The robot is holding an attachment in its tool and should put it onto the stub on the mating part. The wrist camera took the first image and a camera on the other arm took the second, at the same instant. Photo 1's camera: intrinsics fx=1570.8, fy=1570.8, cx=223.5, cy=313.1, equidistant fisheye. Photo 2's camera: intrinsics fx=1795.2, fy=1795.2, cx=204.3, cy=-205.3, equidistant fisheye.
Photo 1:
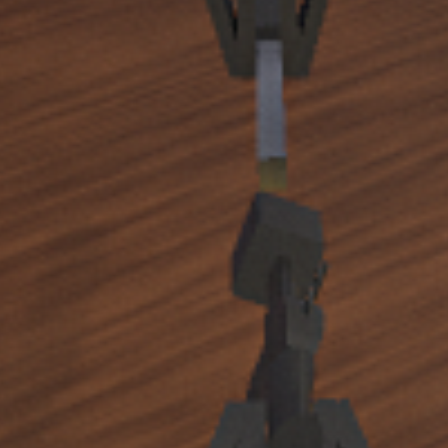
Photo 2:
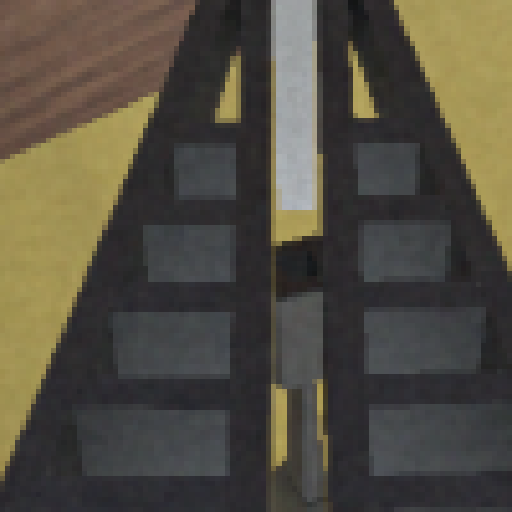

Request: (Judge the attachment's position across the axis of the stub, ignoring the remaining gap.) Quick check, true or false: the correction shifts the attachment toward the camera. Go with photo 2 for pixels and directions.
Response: True

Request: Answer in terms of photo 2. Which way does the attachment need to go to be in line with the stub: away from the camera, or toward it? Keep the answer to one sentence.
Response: It needs to go toward the camera.

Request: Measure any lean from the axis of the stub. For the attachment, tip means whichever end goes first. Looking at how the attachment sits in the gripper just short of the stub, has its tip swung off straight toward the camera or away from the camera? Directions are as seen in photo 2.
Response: Its tip has swung 9° away from the camera.

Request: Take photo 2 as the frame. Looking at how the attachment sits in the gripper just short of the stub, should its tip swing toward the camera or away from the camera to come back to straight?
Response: Its tip should swing 9° toward the camera.
